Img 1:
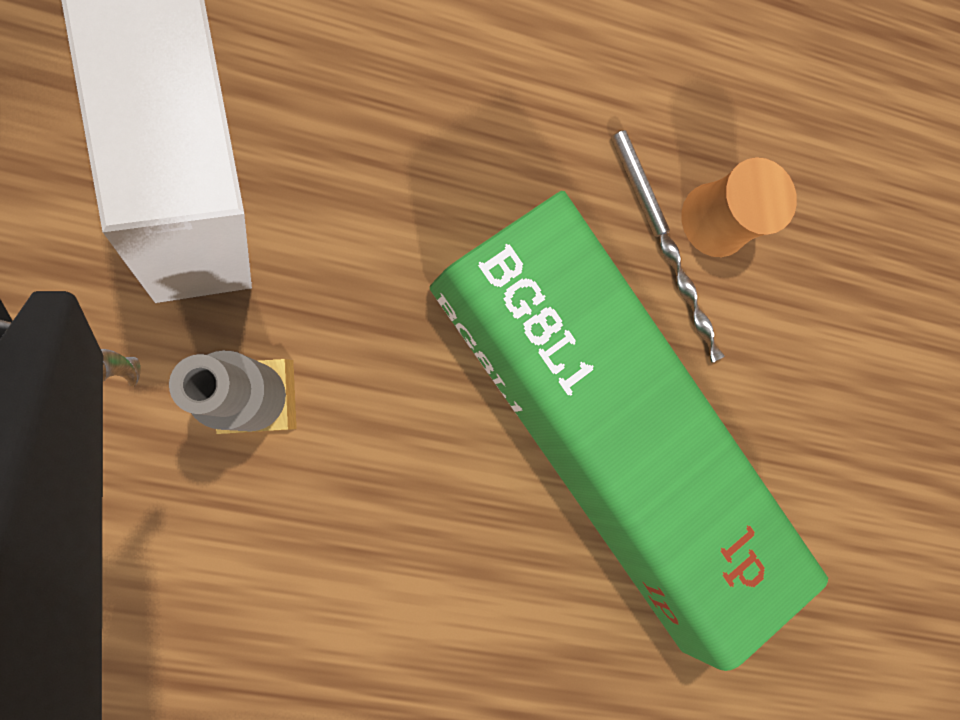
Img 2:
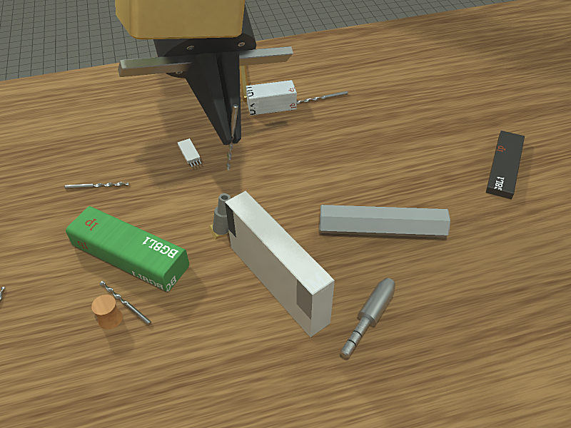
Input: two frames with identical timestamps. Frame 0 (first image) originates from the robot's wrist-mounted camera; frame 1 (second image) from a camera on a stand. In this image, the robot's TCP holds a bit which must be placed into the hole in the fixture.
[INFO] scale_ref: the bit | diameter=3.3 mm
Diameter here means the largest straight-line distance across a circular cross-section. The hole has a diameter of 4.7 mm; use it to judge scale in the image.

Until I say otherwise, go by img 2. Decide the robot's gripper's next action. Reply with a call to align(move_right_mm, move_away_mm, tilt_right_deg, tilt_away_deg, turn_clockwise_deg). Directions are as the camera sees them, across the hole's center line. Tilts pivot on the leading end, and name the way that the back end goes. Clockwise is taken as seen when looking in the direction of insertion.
align(0.3, -0.3, 0, 0, 0)
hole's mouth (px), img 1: (199, 384)
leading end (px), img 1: (133, 372)
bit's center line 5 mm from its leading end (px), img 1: (116, 368)
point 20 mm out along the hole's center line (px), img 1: (150, 372)
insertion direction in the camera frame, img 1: [-0.04, 0.10, 0.99]
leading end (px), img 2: (227, 168)
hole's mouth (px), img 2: (224, 197)
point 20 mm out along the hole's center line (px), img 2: (227, 175)
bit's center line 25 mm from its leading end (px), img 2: (231, 138)
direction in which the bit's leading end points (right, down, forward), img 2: [-0.17, 0.72, 0.68]
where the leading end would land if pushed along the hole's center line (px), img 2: (224, 196)
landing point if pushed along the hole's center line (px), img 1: (200, 387)
